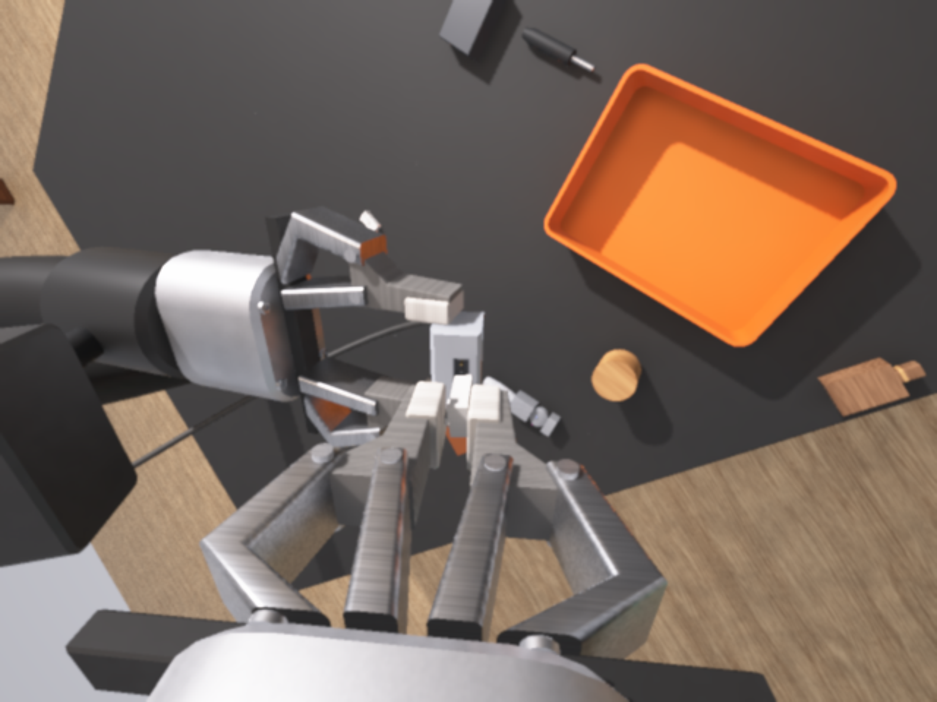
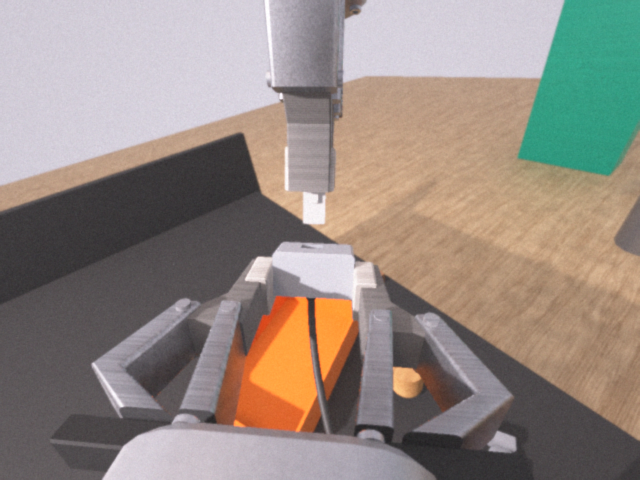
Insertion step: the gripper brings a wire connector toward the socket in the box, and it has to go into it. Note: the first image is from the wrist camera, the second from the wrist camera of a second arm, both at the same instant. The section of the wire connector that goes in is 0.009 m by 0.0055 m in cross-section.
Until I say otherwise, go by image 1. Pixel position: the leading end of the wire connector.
(464, 386)
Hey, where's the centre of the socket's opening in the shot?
(460, 370)
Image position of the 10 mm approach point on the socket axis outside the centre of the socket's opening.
(458, 384)
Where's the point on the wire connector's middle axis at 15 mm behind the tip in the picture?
(460, 413)
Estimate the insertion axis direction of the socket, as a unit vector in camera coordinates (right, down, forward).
[0.08, -0.44, 0.89]
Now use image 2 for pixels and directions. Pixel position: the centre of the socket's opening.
(311, 246)
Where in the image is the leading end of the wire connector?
(313, 222)
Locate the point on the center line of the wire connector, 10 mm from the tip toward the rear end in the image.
(314, 199)
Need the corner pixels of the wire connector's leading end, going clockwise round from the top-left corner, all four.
(303, 221), (324, 221), (324, 224), (303, 223)
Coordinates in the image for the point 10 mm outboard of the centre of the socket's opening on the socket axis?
(312, 224)
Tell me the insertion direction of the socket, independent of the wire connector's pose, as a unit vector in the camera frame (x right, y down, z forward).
[-0.02, 0.97, 0.25]
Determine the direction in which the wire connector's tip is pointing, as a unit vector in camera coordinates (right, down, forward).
[-0.02, 0.97, 0.26]
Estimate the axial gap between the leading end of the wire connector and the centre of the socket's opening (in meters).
0.010 m
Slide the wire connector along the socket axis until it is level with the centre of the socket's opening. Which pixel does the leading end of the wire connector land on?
(313, 245)
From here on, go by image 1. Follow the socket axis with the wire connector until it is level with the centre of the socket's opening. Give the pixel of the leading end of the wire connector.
(467, 371)
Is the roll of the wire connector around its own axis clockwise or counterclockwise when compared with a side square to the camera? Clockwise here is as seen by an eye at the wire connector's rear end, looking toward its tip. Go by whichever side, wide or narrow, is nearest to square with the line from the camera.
Counterclockwise
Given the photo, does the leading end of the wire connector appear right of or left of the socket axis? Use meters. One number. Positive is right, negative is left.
0.002
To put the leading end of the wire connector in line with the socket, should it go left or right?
Left
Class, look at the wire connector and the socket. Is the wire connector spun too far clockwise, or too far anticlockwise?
anticlockwise
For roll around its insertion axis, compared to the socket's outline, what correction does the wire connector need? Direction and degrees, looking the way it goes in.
Clockwise 6°
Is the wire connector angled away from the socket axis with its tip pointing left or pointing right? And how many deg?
0 deg
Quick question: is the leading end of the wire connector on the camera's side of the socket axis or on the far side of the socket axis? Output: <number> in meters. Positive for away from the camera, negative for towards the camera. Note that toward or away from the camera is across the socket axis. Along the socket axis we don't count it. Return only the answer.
0.000
